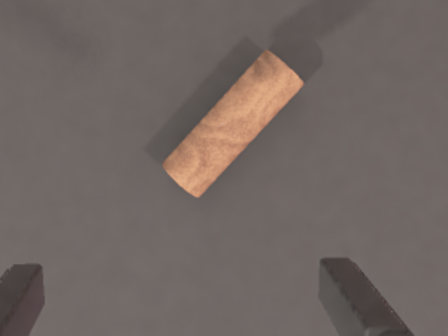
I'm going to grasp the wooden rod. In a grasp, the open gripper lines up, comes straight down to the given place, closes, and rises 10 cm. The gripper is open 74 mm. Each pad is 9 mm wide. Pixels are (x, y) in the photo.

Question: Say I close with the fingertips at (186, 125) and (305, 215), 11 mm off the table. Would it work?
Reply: Yes.
